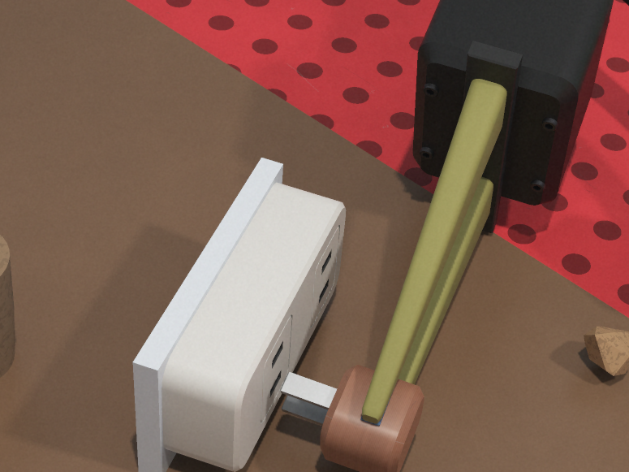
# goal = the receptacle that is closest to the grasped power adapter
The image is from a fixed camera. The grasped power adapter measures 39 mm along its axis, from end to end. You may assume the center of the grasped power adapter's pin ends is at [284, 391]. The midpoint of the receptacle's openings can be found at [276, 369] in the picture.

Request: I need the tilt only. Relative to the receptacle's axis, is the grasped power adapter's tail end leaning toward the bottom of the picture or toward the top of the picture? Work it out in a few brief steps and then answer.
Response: Leading end at [284, 391]
30 mm back along its center line: [382, 426]
If it were straight, that would be at [383, 423]
The difference has a component of 3.3 px toward the bottom of the picture
At about 3.53 px/mm, that's 3.3 / 3.53 = 0.9 mm
Its tail end leans asin(0.9 / 30) = 2° that way, so its leading end points toward the top of the picture
So: Down
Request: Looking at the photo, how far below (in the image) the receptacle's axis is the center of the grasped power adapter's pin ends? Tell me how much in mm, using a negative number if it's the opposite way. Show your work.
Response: Leading end at [284, 391], receptacle at [276, 369]
Gap along the axis ≈ 3.5 mm
Pushed straight in, it lands at [273, 387]
Its miss has a component of 18.3 px toward the bottom of the picture
Scale that way ≈ 3.51 px/mm
Offset = 18.3 / 3.51 = 5.2 mm
So: 5.2
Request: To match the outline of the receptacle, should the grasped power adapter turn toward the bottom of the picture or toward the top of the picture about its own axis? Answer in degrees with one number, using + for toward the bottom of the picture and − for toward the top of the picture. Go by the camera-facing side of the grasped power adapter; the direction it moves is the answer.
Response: -15
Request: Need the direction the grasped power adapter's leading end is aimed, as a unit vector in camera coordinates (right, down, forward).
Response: [-0.94, -0.33, 0.12]
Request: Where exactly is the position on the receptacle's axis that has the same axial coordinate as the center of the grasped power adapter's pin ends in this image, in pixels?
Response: [287, 373]
